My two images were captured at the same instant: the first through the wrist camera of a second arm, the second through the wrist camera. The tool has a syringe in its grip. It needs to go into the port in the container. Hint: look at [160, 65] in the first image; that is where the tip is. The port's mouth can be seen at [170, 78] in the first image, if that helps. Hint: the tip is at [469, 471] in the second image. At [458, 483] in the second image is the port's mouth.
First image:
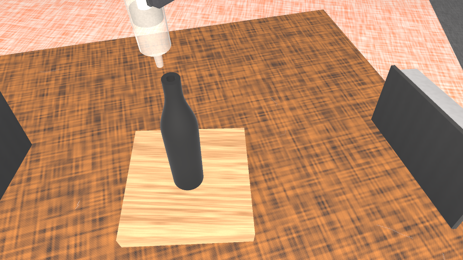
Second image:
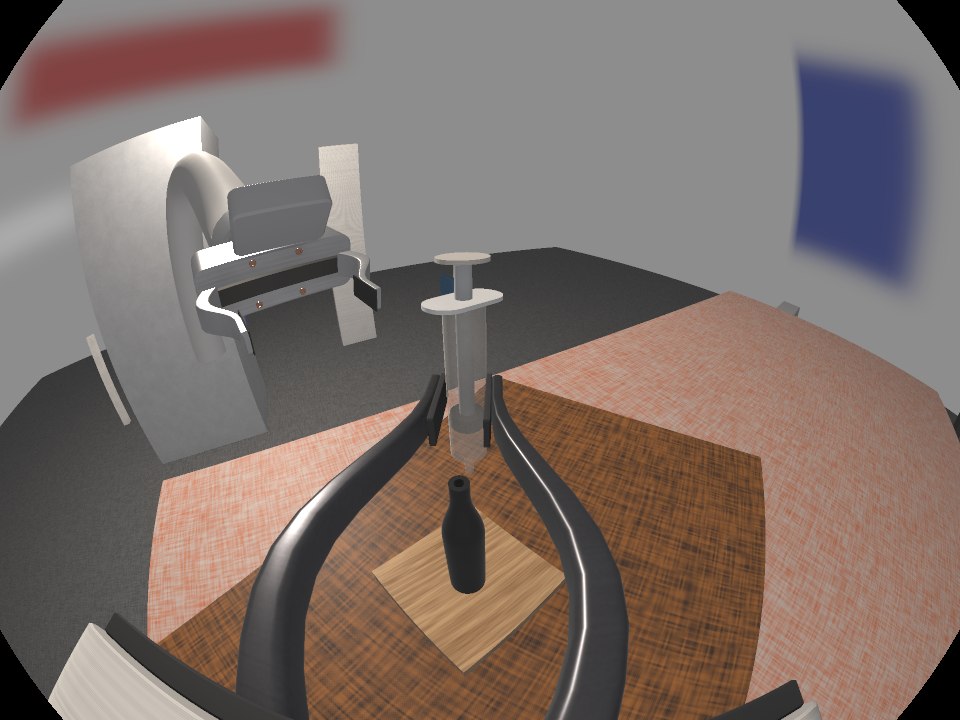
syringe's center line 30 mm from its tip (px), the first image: [147, 14]
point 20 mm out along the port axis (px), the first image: [165, 48]
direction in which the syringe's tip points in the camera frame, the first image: [0.01, 0.60, 0.80]
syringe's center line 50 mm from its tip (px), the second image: [465, 377]
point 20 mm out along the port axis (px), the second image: [456, 453]
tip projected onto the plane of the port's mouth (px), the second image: [469, 480]
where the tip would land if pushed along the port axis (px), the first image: [162, 75]
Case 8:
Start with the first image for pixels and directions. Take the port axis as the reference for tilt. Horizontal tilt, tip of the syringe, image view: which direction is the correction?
Left
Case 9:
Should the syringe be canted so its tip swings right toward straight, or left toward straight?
Left
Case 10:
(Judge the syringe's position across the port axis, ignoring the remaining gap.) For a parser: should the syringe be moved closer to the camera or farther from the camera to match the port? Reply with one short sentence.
It should be moved closer to the camera.
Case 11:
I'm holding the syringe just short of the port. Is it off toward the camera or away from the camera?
It's off away from the camera.
